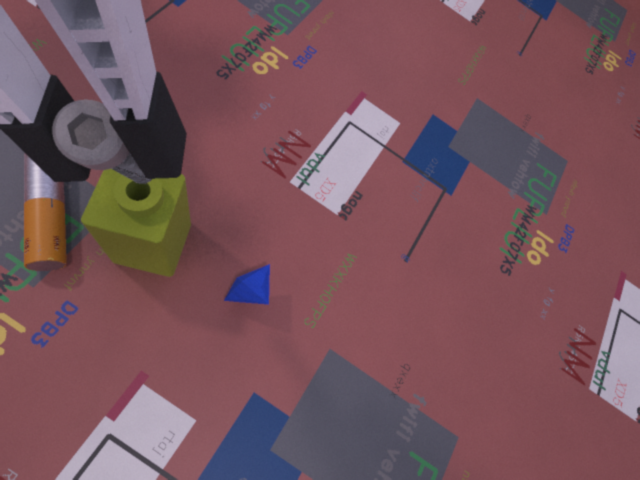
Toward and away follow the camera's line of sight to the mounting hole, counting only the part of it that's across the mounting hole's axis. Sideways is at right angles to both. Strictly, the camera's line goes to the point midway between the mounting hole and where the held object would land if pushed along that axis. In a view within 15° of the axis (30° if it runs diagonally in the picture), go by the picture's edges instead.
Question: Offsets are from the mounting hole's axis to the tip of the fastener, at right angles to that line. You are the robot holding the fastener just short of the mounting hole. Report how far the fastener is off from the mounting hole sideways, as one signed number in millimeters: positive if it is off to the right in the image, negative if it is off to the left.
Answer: +3.9 mm
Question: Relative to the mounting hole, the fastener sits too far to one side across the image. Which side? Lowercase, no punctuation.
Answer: right
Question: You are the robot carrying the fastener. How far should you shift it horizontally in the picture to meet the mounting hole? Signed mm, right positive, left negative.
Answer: -3.9 mm
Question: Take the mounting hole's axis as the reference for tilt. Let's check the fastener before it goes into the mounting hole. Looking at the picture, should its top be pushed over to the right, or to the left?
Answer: Right
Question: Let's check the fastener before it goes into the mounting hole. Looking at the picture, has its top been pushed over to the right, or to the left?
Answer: Left
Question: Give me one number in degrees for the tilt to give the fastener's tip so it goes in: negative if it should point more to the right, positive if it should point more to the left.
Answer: +8.8°
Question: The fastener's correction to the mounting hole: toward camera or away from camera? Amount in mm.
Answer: Away from camera, 6.0 mm.
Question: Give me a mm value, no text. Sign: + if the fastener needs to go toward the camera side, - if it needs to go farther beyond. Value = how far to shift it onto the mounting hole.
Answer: -6.0
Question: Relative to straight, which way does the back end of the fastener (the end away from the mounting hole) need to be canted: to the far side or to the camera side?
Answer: Far side
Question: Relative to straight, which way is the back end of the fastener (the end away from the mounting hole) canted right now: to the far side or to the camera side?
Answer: Camera side
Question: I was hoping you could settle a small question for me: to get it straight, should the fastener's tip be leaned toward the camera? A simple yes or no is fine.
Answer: Yes
